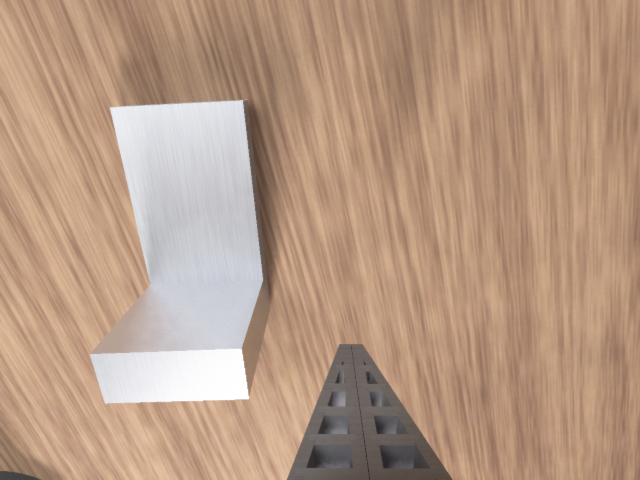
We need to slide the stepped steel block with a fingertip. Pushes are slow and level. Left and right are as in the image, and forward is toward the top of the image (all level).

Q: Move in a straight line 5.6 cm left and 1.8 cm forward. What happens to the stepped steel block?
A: It slides along with almost no turn.
